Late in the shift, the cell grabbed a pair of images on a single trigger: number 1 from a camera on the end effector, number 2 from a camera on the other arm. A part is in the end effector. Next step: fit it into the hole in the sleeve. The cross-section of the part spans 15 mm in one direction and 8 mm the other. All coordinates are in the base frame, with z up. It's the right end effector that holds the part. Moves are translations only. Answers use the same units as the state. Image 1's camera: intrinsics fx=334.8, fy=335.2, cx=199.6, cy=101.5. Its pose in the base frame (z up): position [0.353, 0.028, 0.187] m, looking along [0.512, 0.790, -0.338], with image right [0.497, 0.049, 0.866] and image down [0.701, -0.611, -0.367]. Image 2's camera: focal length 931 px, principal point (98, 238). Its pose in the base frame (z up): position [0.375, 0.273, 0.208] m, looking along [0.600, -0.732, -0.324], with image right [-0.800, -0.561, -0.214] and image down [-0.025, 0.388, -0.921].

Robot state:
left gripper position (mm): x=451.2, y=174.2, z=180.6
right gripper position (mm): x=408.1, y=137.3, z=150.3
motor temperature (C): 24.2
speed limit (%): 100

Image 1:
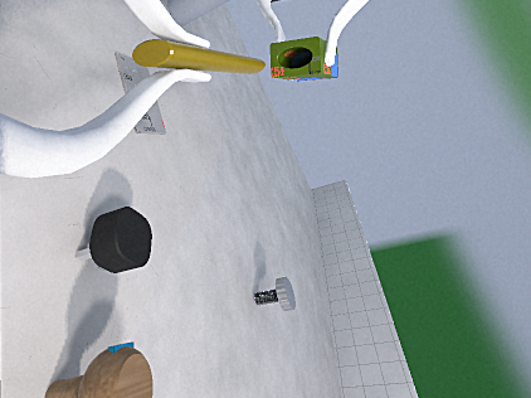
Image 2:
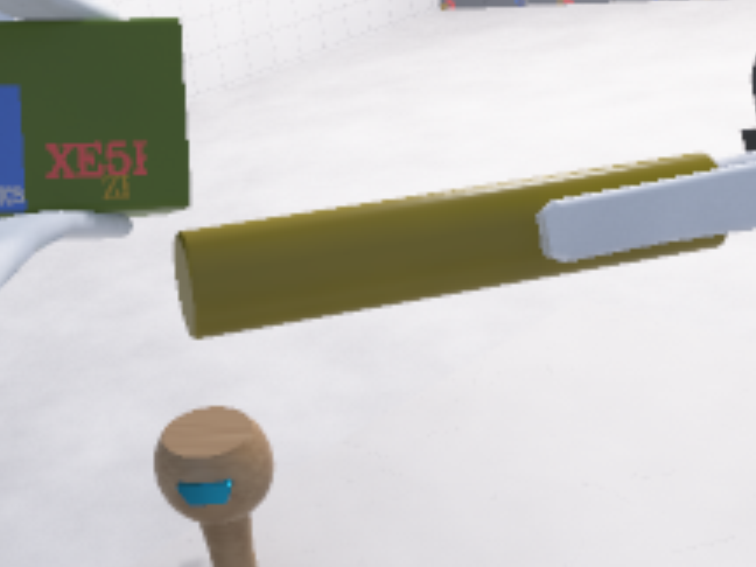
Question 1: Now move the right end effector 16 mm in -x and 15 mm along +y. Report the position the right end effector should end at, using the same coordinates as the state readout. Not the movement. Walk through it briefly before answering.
Now at x=408.1, y=137.3, z=150.3
Move by x=-16.0, y=15.0, z=0.0
x: 408.1 - 16.0 = 392.1
y: 137.3 + 15.0 = 152.3
z: 150.3 + 0.0 = 150.3
So: x=392.1, y=152.3, z=150.3
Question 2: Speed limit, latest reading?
100%
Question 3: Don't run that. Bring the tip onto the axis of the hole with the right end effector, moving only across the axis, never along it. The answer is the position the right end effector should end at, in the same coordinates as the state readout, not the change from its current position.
x=408.8, y=130.0, z=171.3
